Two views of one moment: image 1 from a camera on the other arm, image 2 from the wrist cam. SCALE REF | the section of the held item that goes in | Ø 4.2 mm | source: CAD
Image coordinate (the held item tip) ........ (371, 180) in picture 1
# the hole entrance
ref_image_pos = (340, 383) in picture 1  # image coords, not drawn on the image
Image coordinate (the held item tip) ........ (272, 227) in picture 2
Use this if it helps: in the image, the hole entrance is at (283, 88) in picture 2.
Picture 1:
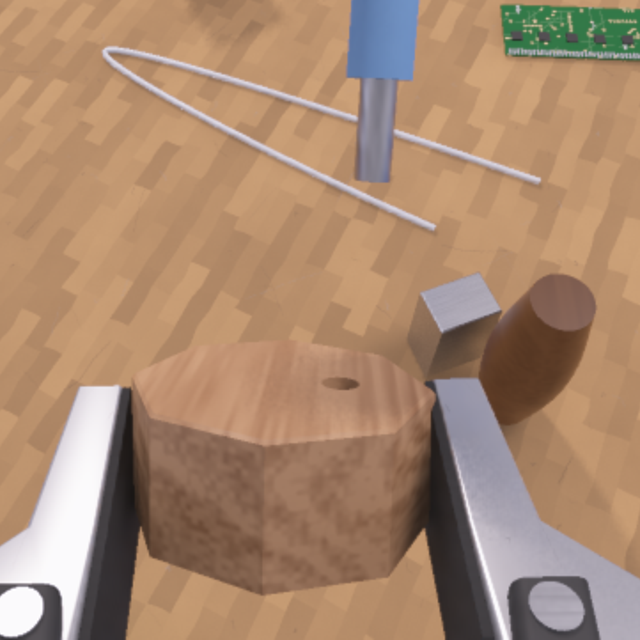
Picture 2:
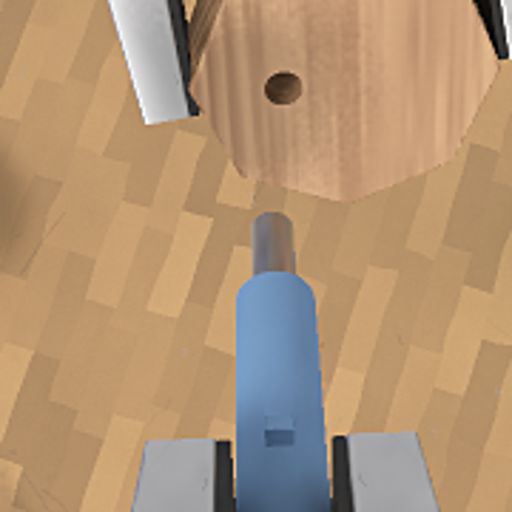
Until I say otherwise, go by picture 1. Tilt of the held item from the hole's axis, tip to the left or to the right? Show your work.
Tip at (371, 180)
20 mm back along its center line: (385, 1)
If it were straight, that would be at (378, 1)
The difference has a component of 6.6 px to the right
At about 9.11 px/mm, that's 6.6 / 9.11 = 0.7 mm
Its back end leans asin(0.7 / 20) = 2° that way, so its tip points to the left
So: left

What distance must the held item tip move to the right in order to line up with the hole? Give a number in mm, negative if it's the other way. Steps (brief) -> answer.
Tip at (371, 180), hole at (340, 383)
Gap along the axis ≈ 23.7 mm
Pushed straight in, it lands at (364, 379)
Its miss has a component of 24.0 px to the right
Scale that way ≈ 8.6 px/mm
Offset = 24.0 / 8.6 = 2.8 mm
So: -2.8

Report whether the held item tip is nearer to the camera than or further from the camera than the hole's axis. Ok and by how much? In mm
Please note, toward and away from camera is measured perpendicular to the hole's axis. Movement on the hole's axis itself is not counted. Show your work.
Picture 1: tip at (371, 180), hole at (340, 383)
Picture 2: tip at (272, 227), hole at (283, 88)
Let g be the gap along the axis, d the offset away from picture 1's camera, and s the offset to the right in picture 1
s ≈ 2.8 mm
In picture 1 it looks 22.9 mm out along the axis: 0.95 g + 0.32 d = 22.9
In picture 2 it looks 13.7 mm out along the axis: 0.52 g + 0.85 d - 0.07 s = 13.7
Solving: g = 23.4 mm, d = 2.0 mm
So: 2.0 mm further

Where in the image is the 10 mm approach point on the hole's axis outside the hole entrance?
(343, 299)

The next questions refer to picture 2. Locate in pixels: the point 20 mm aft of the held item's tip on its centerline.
(278, 364)

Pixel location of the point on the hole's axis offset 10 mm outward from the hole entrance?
(290, 136)

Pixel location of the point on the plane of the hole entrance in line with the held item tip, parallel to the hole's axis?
(259, 103)

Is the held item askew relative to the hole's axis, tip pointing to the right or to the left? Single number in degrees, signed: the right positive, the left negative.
2

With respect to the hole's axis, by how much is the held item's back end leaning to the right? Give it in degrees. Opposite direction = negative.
-2

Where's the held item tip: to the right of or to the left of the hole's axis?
left
